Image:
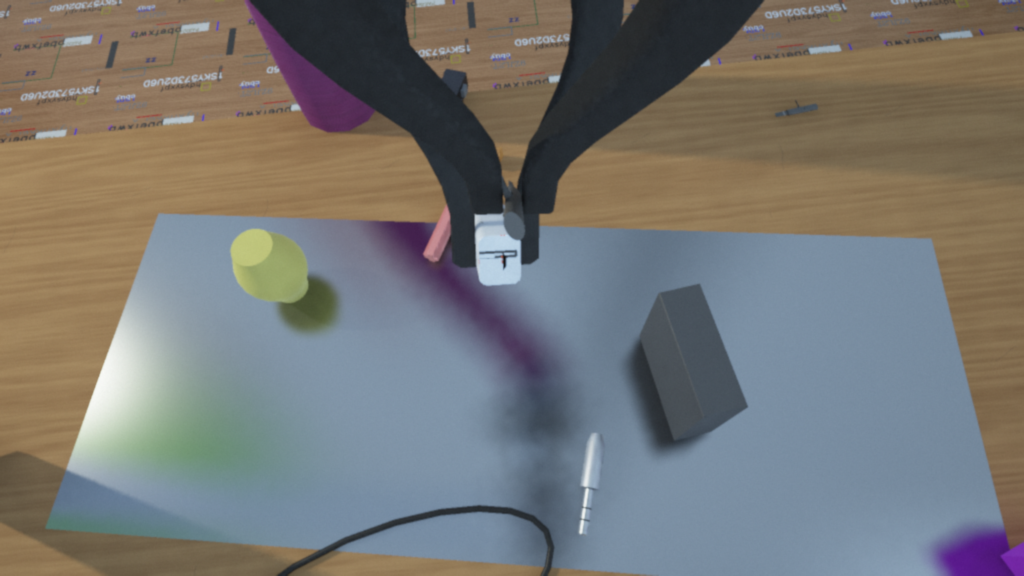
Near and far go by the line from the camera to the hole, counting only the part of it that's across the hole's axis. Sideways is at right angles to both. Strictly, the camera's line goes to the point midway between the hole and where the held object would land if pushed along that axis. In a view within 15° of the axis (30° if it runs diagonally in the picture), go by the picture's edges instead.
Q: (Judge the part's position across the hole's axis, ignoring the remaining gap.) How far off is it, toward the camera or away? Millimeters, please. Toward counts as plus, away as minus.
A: +23.4 mm

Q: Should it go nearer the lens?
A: No

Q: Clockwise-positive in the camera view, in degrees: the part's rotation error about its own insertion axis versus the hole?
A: -23°

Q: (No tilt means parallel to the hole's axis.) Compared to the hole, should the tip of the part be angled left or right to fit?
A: Left.

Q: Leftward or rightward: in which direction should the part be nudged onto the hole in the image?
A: Leftward

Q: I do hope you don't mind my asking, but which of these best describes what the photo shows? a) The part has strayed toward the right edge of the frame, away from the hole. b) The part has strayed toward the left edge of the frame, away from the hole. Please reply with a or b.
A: a
